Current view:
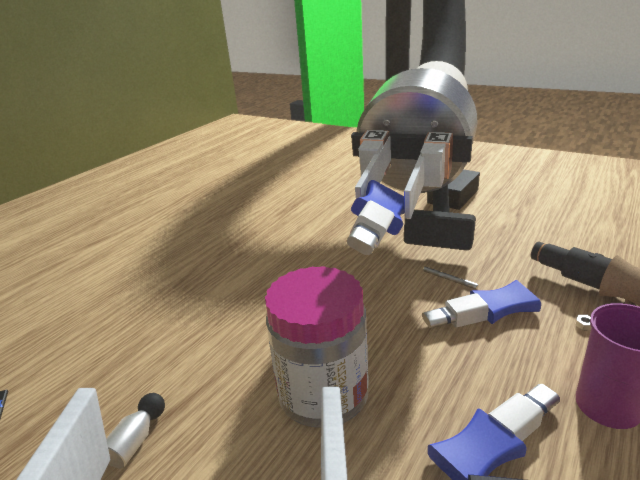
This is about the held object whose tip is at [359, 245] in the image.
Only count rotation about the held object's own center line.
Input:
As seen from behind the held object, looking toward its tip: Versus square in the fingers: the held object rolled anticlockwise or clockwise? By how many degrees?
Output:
26 degrees anticlockwise
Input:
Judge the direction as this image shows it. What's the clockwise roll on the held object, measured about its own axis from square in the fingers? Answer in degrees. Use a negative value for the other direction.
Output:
26
